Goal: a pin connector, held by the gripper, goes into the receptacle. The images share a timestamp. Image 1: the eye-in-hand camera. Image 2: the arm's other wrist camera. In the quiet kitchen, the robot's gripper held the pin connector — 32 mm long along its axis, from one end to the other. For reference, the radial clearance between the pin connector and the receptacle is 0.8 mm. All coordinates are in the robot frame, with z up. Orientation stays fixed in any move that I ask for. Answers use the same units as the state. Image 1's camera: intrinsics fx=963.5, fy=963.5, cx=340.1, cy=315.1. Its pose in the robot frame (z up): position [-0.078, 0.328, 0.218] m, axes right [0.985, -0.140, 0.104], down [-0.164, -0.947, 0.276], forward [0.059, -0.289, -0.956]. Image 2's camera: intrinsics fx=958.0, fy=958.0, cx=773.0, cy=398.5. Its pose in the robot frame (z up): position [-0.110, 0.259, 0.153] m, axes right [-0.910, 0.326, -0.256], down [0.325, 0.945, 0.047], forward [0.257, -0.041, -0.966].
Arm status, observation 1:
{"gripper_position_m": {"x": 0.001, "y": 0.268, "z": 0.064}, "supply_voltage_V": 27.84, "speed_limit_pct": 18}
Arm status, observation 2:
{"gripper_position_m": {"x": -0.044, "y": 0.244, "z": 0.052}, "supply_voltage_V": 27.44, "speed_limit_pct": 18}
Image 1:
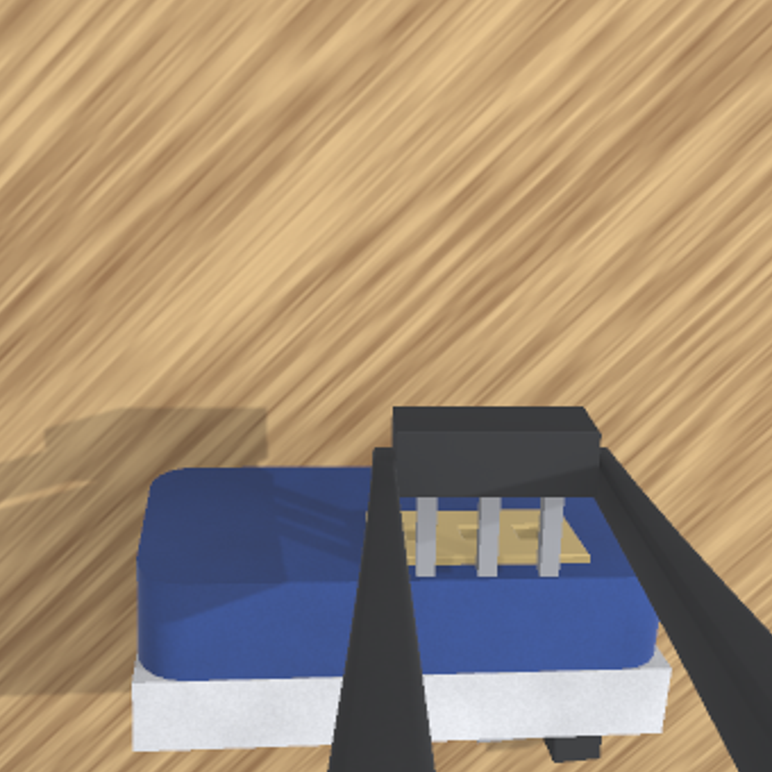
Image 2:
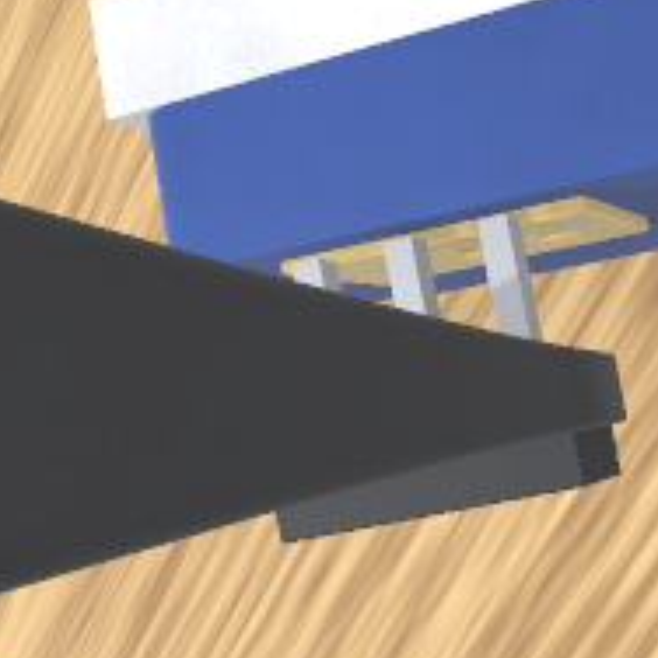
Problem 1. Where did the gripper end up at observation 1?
{"x": 0.001, "y": 0.268, "z": 0.064}

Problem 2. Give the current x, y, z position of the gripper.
{"x": -0.044, "y": 0.244, "z": 0.052}

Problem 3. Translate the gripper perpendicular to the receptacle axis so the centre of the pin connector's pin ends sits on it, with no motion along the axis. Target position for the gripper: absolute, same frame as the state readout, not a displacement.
{"x": -0.042, "y": 0.244, "z": 0.035}

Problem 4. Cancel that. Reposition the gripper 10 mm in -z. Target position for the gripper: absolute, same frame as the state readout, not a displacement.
{"x": -0.044, "y": 0.244, "z": 0.042}
